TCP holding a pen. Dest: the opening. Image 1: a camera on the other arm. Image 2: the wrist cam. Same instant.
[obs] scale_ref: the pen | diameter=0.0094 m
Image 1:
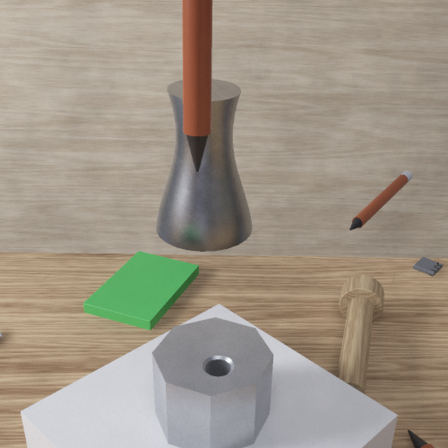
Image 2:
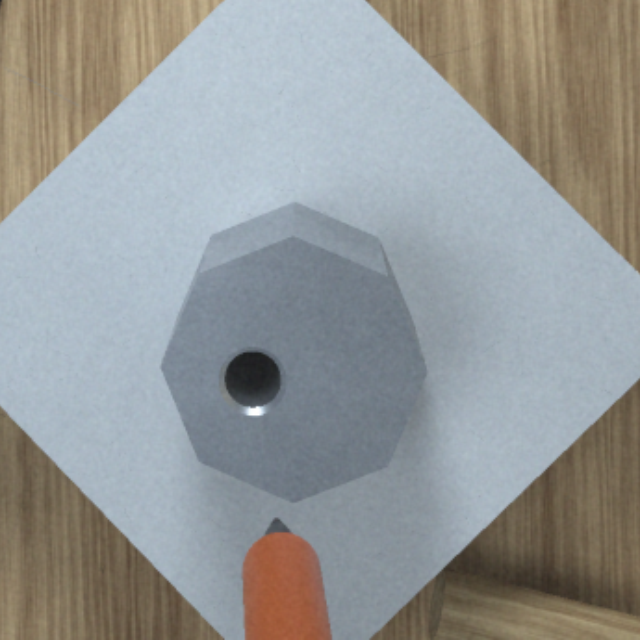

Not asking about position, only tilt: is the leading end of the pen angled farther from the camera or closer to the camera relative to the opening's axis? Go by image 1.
closer
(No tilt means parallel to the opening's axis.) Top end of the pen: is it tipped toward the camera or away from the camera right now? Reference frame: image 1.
away
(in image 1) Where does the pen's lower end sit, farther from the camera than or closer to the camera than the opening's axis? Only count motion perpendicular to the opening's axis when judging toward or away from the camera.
farther
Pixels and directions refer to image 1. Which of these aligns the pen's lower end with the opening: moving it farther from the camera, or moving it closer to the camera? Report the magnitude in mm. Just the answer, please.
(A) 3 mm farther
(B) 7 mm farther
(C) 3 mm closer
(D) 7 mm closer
D
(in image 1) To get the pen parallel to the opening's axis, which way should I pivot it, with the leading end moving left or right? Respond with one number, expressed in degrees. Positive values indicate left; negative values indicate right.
-0.4
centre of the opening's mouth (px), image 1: (218, 365)
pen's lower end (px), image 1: (197, 171)
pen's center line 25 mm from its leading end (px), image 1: (197, 100)
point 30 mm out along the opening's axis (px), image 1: (218, 305)
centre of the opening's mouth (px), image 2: (252, 381)
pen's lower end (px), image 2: (276, 521)
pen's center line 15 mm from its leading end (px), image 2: (281, 574)
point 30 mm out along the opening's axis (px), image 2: (245, 438)
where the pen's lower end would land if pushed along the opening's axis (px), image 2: (285, 337)
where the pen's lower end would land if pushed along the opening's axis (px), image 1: (198, 355)
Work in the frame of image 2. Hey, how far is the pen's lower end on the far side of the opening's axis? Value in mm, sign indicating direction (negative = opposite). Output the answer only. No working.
-9
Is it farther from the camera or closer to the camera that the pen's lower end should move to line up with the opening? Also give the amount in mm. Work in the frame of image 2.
9 mm farther
